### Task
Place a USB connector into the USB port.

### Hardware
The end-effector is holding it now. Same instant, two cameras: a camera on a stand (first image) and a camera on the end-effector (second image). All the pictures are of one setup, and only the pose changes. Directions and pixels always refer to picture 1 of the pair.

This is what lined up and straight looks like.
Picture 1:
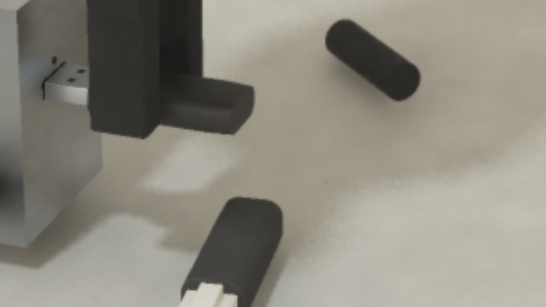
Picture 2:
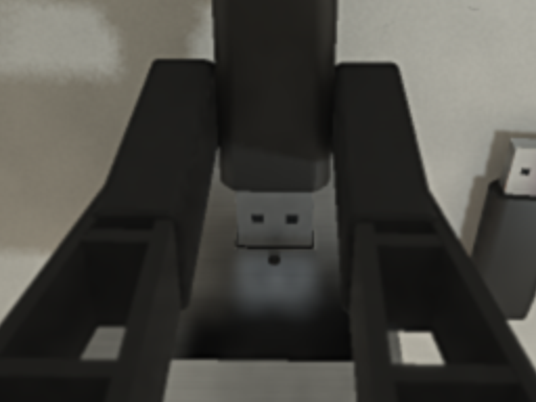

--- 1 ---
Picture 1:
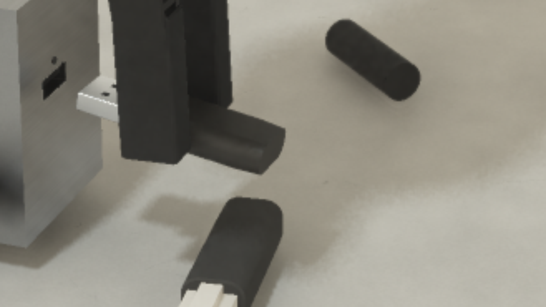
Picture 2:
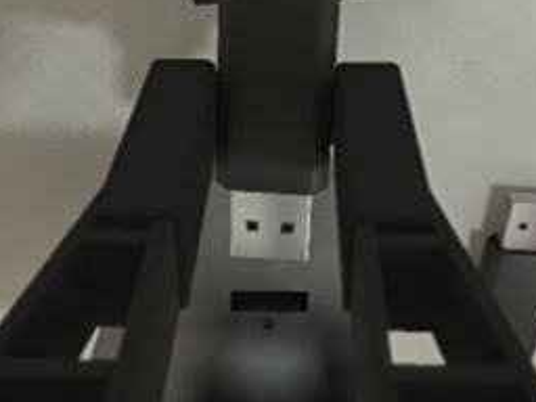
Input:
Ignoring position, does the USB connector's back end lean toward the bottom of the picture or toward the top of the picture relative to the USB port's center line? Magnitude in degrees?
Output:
down, 8°
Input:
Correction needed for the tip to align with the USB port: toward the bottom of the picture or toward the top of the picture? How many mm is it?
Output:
up, 1 mm
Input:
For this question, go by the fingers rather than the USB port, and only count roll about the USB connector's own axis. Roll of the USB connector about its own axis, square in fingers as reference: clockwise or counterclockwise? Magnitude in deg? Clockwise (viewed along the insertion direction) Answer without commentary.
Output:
clockwise, 3°
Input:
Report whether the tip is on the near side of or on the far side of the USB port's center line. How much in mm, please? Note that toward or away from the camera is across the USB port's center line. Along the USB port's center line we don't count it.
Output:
far side, 1 mm
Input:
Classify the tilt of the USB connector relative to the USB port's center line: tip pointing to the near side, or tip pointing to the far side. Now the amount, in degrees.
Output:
near side, 2°
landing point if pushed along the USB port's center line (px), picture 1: (54, 86)
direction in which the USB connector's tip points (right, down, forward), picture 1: [-0.93, -0.26, 0.28]
